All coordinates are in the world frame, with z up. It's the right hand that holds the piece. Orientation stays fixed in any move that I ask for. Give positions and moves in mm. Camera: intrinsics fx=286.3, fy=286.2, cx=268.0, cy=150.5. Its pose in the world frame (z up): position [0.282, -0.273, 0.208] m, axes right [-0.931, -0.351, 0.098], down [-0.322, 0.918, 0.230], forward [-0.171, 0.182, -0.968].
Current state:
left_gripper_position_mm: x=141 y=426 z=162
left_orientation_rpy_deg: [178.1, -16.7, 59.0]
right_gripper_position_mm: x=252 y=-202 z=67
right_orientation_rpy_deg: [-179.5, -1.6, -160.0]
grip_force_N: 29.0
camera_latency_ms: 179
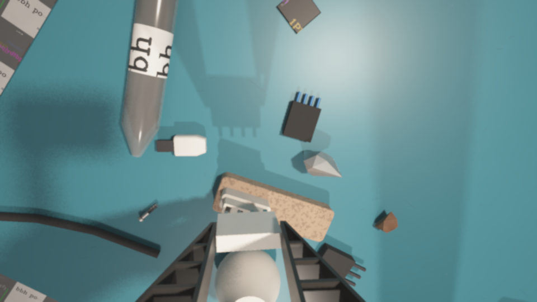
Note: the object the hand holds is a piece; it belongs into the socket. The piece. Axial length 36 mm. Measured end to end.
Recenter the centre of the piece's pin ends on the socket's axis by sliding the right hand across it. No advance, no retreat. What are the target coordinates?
x=250 y=-198 z=67
